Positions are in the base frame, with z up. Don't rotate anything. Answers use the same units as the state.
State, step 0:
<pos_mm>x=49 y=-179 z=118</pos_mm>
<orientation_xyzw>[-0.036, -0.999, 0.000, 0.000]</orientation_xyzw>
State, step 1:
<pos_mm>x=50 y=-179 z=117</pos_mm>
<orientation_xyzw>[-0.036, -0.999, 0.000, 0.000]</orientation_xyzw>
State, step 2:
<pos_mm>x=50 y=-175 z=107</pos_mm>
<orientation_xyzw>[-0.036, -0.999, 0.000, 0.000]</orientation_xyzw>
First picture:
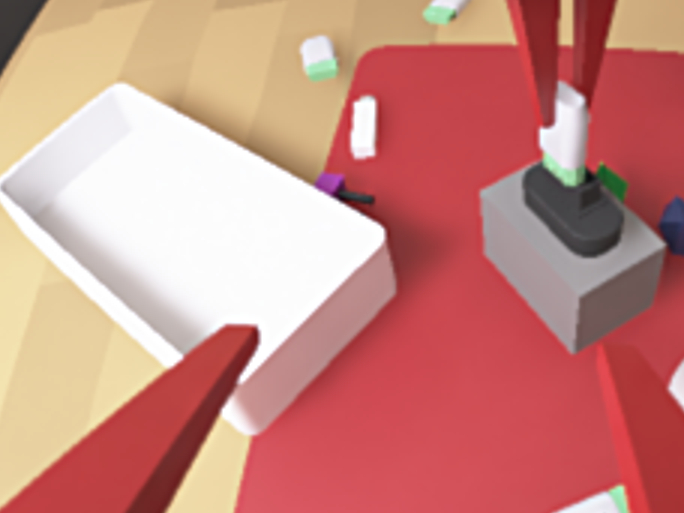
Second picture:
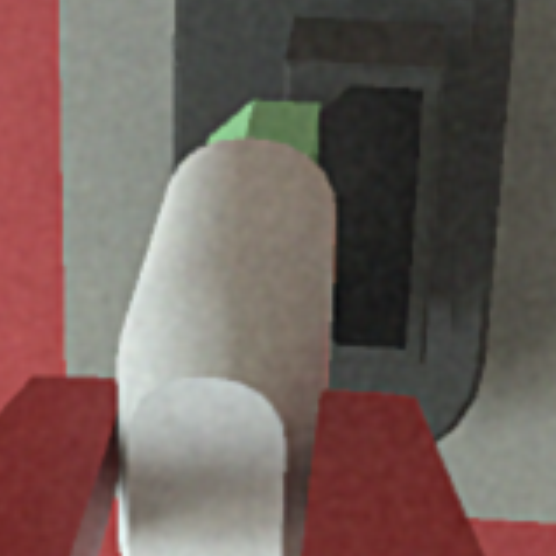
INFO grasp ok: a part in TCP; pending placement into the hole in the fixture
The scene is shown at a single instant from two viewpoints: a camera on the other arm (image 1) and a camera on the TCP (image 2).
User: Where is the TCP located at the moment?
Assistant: x=50 y=-175 z=107
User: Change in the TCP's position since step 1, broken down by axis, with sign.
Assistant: x=0 y=4 z=-10
